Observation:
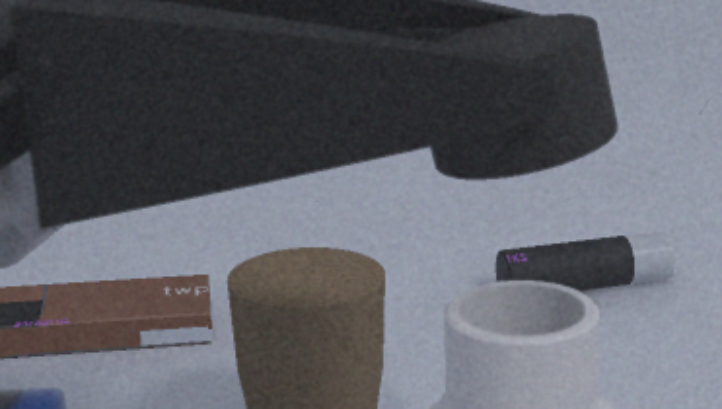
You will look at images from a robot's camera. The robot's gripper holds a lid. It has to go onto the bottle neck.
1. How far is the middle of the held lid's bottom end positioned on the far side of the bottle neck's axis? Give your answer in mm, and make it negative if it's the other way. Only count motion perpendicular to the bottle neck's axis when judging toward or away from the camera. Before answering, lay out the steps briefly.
Bottom at [526, 146], bottle neck at [522, 309]
Gap along the axis ≈ 25.4 mm
Pushed straight on, it lands at [525, 285]
Its miss has a component of 23.5 px farther from the camera
Scale that way ≈ 2.34 px/mm
Offset = 23.5 / 2.34 = 10.0 mm
So: 10.0
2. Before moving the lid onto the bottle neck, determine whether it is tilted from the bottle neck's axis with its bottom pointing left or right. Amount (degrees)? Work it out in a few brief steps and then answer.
Bottom at [526, 146]
10 mm back along its center line: [513, 89]
If it were straight, that would be at [527, 88]
The difference has a component of 13.3 px left
At about 6.07 px/mm, that's 13.3 / 6.07 = 2.2 mm
Its back end leans asin(2.2 / 10) = 13° that way, so its bottom points right
So: Right, 13°
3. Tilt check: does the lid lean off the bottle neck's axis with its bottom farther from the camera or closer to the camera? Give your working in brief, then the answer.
Bottom at [526, 146]
10 mm back along its center line: [513, 89]
If it were straight, that would be at [527, 88]
The difference has a component of 0.5 px farther from the camera
At about 1.73 px/mm, that's 0.5 / 1.73 = 0.3 mm
Its back end leans asin(0.3 / 10) = 2° that way, so its bottom points closer to the camera
So: Closer
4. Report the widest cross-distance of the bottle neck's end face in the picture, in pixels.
148 px
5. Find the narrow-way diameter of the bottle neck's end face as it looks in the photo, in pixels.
60 px
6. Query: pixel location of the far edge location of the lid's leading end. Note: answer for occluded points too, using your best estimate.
[527, 120]
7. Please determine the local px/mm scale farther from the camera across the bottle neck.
2.4
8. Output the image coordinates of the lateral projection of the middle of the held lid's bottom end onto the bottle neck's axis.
[523, 166]
